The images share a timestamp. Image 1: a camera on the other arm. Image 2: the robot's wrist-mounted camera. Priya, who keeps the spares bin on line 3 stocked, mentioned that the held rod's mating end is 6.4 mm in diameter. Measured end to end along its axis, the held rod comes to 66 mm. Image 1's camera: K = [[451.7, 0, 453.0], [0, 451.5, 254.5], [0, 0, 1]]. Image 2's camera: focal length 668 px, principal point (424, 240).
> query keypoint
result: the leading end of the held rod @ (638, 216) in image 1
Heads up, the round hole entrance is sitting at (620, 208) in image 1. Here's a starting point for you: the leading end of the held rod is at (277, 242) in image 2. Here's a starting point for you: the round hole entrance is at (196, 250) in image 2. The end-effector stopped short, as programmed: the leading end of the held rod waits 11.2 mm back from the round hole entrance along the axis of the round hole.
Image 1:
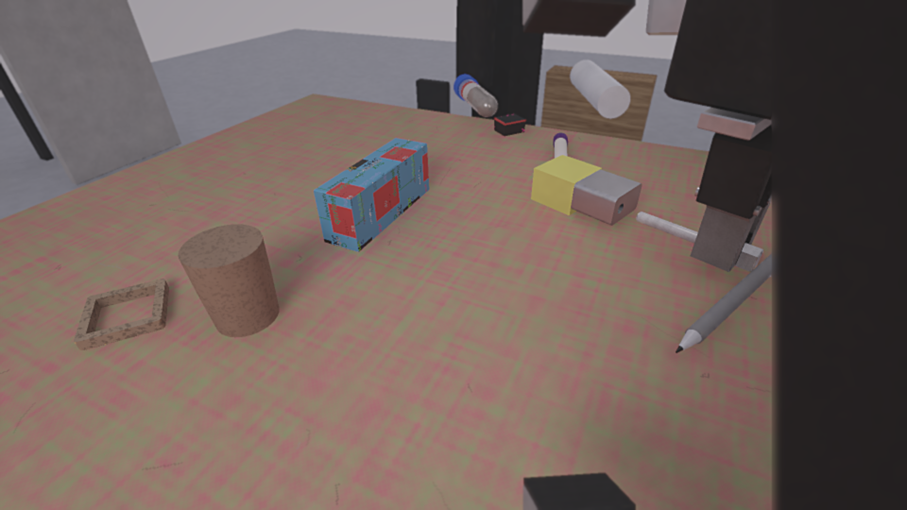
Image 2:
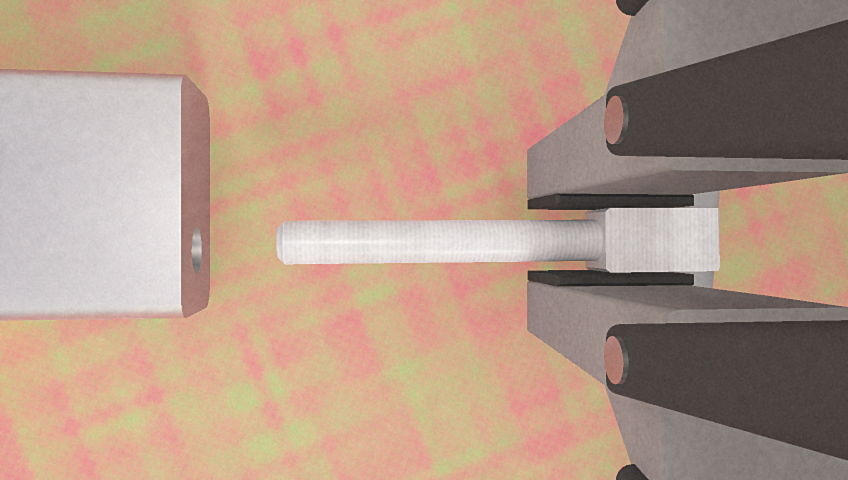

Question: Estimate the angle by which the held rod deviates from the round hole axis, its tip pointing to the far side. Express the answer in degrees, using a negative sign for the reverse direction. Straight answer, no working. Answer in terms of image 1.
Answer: 0
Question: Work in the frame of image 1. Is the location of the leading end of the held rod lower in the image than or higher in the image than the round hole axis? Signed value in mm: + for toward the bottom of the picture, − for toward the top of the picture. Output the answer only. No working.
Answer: 0
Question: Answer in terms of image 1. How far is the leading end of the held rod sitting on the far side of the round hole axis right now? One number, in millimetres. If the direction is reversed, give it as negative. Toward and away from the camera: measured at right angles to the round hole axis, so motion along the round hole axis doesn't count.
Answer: 2
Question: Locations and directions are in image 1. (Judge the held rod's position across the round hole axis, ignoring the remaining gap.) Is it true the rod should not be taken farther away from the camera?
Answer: Yes
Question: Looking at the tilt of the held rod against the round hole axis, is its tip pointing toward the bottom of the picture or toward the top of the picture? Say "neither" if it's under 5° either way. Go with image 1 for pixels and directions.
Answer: neither
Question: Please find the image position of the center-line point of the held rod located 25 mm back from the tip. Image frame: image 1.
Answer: (679, 231)
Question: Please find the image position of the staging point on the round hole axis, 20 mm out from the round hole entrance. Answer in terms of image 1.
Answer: (651, 220)
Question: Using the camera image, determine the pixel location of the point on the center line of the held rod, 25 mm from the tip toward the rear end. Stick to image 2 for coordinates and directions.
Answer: (447, 241)
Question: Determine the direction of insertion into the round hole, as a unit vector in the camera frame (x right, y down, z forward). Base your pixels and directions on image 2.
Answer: [-0.99, 0.00, -0.13]
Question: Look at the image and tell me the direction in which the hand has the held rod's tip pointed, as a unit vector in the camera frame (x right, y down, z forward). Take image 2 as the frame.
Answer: [-0.99, 0.01, -0.12]
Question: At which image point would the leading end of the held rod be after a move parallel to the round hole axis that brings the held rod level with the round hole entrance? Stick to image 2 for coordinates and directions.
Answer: (198, 242)
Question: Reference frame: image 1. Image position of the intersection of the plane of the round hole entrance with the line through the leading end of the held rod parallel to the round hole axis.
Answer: (621, 209)
